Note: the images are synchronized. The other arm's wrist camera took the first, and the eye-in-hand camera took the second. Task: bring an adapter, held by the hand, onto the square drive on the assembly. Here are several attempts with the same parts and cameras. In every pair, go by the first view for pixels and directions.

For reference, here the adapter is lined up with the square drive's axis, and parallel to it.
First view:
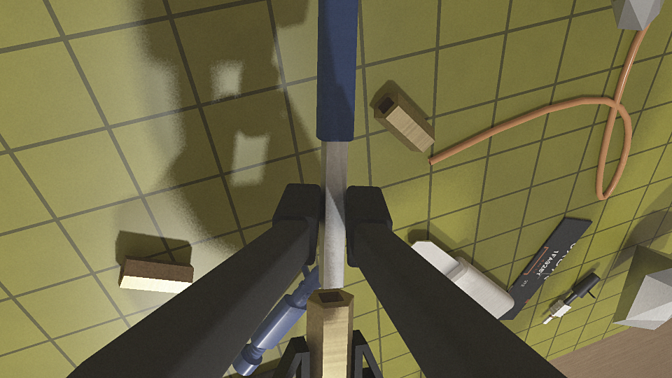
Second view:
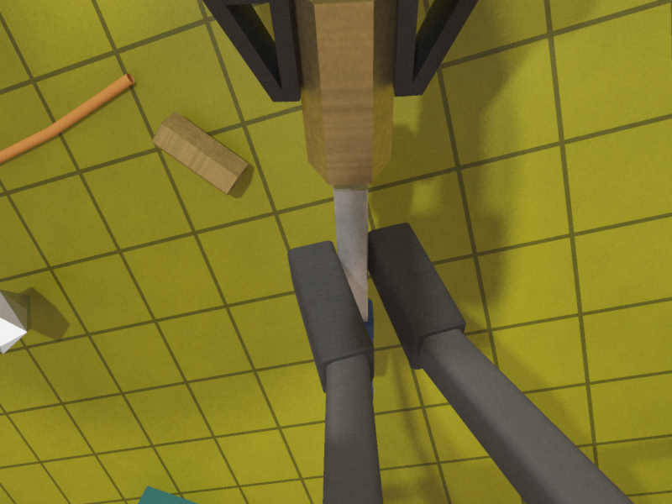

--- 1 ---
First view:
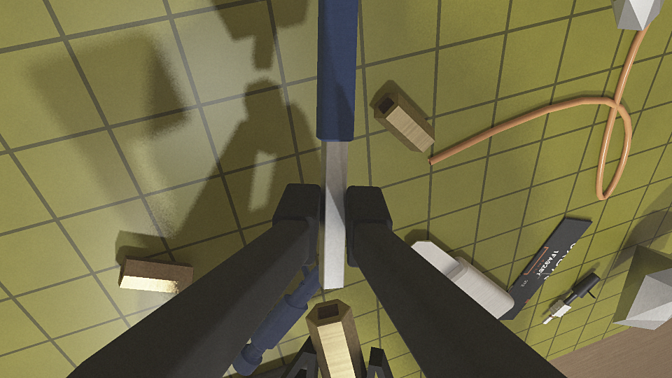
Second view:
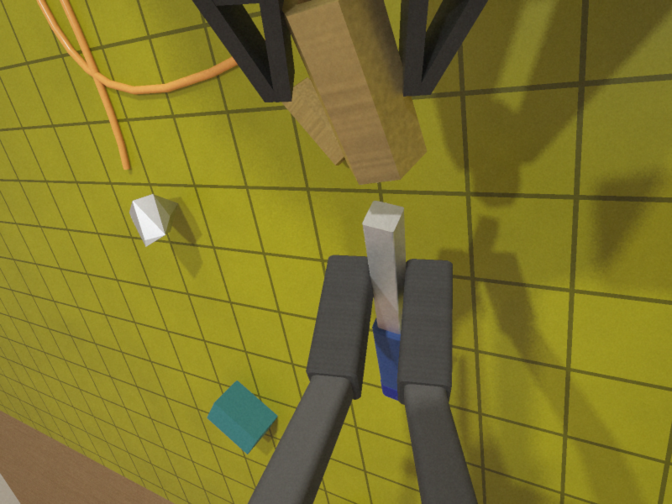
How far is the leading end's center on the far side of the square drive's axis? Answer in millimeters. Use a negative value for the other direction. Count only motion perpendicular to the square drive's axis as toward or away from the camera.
3.9
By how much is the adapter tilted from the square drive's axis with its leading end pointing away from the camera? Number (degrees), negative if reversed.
-6
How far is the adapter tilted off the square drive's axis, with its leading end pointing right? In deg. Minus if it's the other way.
-14
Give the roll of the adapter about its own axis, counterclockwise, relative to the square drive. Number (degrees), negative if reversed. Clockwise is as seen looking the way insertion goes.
12
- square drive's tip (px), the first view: (331, 284)
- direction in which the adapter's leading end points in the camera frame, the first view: [-0.22, -0.93, -0.31]

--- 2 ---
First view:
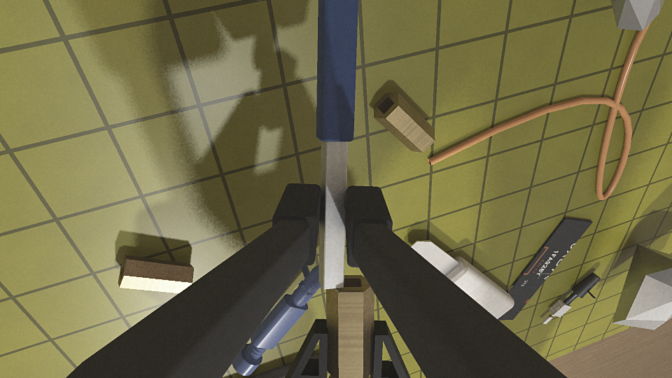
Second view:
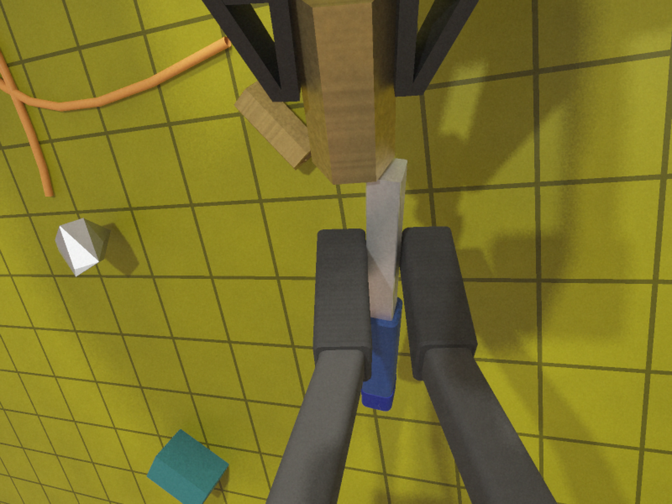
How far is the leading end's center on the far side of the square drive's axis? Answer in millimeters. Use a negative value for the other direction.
2.3
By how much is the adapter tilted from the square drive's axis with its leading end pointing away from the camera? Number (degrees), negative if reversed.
1
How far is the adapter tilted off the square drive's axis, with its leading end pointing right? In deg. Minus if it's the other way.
-2
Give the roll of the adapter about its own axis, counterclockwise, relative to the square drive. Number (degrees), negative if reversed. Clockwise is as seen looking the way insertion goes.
16
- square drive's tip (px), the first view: (331, 284)
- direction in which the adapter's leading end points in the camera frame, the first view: [-0.01, -0.98, -0.20]

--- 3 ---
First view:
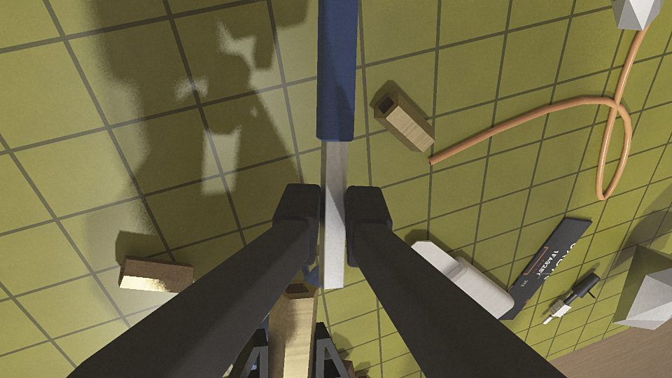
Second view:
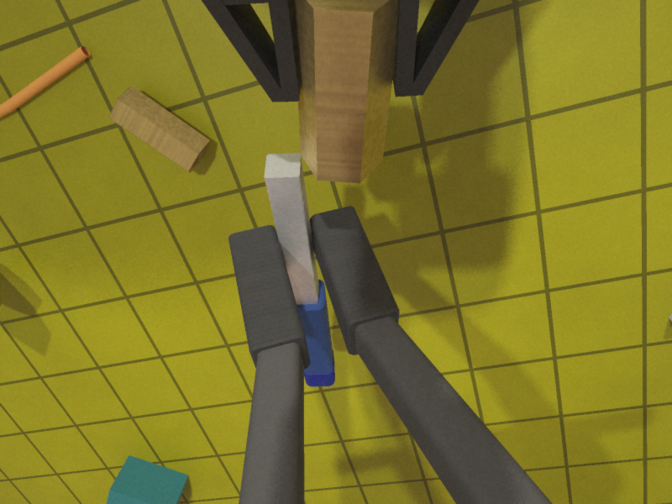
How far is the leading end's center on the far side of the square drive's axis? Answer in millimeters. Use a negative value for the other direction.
-1.8
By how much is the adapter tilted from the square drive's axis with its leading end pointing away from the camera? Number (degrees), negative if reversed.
1
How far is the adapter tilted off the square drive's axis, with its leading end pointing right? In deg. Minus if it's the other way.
4
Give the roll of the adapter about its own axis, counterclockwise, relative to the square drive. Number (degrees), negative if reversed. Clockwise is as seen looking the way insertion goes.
-5
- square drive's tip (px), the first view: (331, 284)
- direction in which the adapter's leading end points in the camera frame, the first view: [0.09, -0.98, -0.19]
